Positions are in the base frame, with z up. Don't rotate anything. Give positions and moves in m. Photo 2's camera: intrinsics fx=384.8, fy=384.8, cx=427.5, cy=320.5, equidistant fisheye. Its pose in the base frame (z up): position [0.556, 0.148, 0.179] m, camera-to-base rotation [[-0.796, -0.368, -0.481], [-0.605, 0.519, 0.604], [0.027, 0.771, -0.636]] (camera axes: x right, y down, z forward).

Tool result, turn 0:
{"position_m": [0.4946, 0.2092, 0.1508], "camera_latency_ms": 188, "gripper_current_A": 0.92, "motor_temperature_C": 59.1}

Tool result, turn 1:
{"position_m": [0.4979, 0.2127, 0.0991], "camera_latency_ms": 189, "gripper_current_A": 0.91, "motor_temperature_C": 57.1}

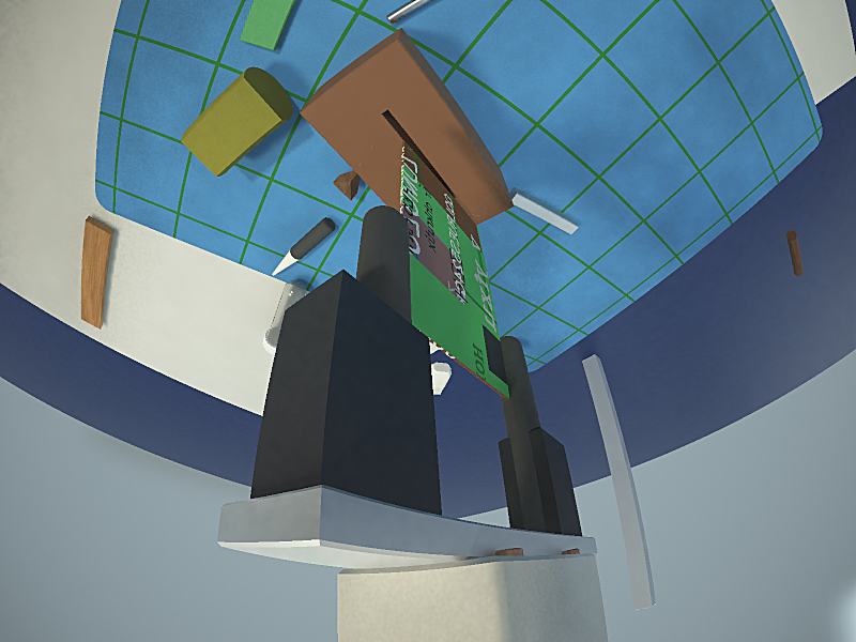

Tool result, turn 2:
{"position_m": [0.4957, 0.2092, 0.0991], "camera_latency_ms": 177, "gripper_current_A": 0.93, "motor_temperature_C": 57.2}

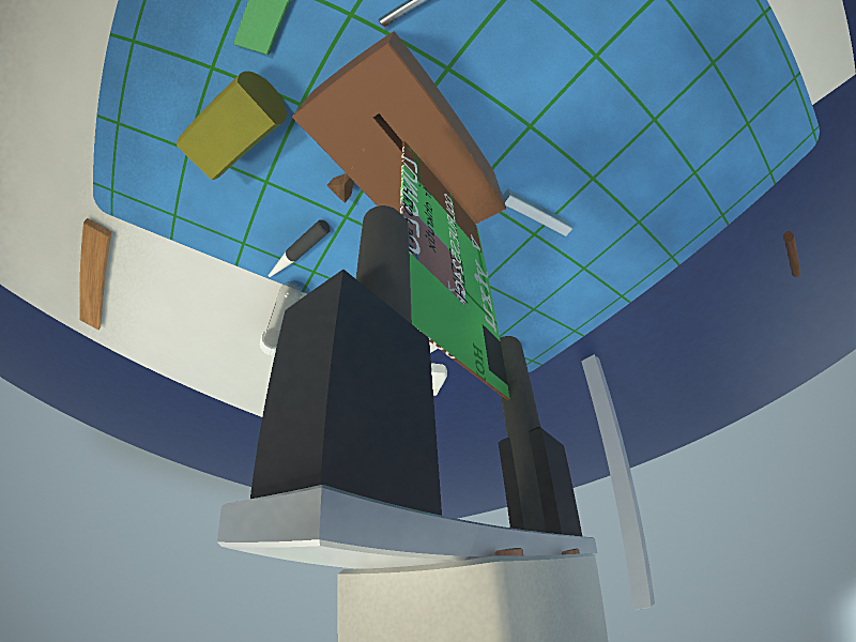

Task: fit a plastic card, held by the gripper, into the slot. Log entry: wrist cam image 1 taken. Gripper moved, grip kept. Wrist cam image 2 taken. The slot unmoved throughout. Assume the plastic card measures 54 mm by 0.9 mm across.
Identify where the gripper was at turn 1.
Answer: [0.4979, 0.2127, 0.0991]
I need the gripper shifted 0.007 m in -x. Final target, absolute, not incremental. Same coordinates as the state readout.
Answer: [0.4887, 0.2092, 0.0991]
